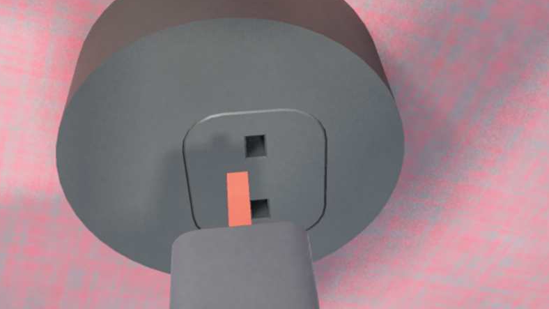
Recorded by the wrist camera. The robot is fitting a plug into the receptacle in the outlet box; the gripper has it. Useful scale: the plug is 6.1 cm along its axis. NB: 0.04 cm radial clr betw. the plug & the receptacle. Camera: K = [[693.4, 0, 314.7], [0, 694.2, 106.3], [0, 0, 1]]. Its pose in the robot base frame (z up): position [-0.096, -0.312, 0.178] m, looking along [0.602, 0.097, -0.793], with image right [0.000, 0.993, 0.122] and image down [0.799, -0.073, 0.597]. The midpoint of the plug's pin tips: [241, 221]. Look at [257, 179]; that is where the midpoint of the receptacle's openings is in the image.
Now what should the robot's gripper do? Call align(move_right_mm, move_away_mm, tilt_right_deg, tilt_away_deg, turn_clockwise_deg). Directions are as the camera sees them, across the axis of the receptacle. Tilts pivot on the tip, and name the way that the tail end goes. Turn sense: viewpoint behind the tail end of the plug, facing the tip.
align(4.4, 16.5, 0, 0, 0)

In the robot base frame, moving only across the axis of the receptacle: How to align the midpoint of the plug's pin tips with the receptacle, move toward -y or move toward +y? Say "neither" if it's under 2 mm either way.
+y

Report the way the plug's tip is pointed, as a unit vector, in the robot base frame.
[0.00, -0.01, -1.00]

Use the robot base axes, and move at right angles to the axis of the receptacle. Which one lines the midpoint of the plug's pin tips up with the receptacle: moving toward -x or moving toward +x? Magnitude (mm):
+x, 16.6 mm

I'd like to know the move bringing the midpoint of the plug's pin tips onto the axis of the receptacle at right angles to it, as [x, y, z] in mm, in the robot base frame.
[16.6, 4.3, 0.0]
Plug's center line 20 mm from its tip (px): [246, 299]
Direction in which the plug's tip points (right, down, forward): [-0.13, -0.60, 0.79]
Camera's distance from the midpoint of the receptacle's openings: 18.1 cm

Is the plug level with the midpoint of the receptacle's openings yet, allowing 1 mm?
No
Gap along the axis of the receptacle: 30.1 mm
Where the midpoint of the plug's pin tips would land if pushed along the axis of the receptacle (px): [237, 131]
